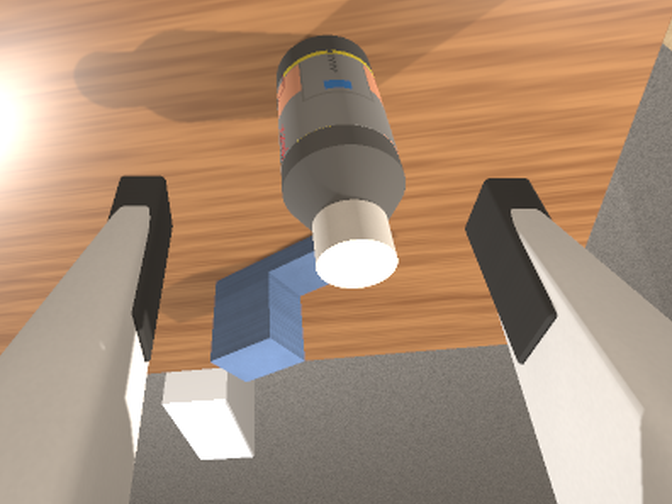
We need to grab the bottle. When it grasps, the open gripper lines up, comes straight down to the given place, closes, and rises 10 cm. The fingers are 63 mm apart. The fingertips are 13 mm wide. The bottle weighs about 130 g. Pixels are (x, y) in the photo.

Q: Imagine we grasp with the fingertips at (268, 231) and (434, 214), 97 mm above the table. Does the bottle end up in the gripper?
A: Yes
